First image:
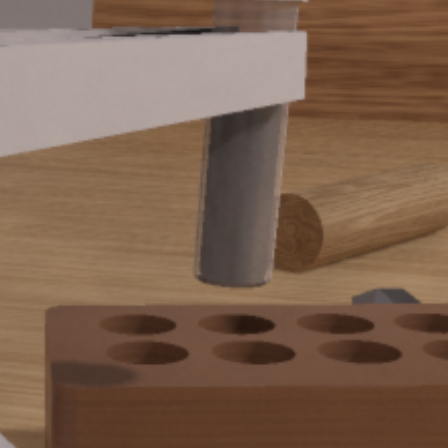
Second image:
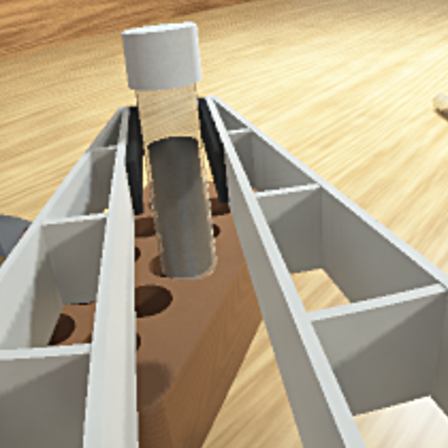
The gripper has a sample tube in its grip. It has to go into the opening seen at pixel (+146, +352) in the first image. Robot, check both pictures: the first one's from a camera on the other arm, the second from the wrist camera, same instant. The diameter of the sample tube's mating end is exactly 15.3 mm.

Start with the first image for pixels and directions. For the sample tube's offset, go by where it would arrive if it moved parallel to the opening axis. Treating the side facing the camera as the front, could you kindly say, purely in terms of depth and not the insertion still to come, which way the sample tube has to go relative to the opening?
Toward the back
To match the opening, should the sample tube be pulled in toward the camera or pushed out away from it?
Pushed out
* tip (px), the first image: [231, 280]
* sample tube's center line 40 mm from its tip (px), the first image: [250, 68]
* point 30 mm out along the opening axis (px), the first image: [150, 215]
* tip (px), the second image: [189, 269]
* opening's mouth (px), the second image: [110, 344]
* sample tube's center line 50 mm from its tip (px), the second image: [166, 91]
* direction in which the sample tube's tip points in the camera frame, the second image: [0.09, 0.96, 0.27]
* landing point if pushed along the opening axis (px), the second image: [198, 328]
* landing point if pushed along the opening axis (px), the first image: [226, 384]
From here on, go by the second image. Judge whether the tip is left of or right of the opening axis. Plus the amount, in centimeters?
right, 2.65 cm
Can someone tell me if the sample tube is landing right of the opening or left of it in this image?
It's landing right of it.
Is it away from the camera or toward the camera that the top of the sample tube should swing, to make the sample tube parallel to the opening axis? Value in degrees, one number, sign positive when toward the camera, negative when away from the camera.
2
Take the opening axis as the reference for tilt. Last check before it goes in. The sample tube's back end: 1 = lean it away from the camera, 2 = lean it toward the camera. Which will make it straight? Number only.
2
